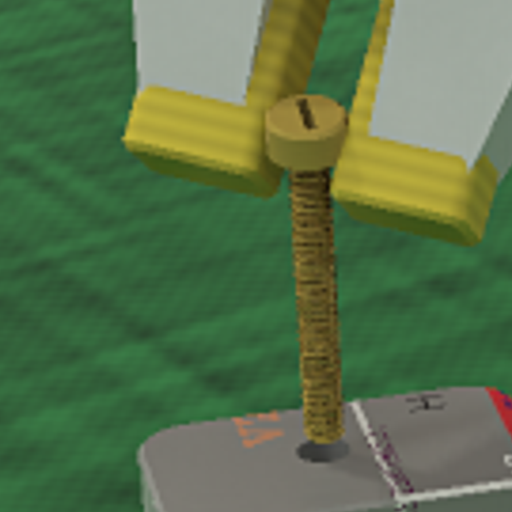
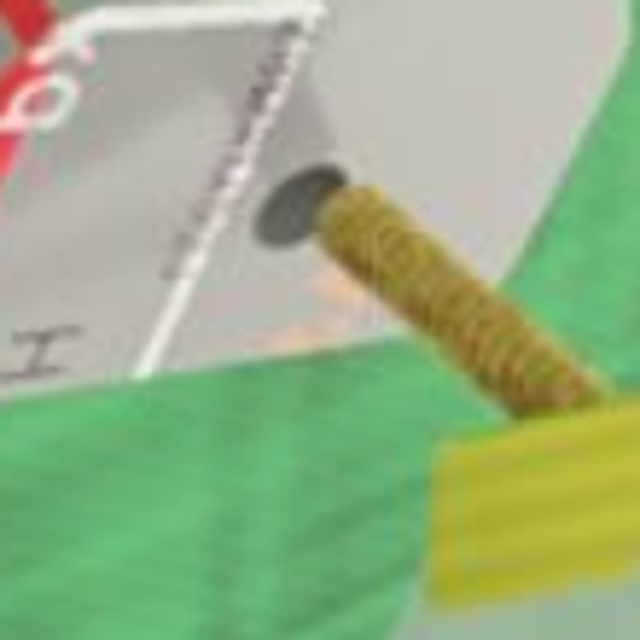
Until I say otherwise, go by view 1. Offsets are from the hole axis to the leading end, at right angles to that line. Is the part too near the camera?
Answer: Yes
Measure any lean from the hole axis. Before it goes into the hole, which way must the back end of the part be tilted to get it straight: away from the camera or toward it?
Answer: The back end must be tilted 11° away from the camera.
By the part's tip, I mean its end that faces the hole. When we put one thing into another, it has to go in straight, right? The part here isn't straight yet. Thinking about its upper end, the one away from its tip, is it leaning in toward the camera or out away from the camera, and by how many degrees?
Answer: In toward the camera, 11 degrees.
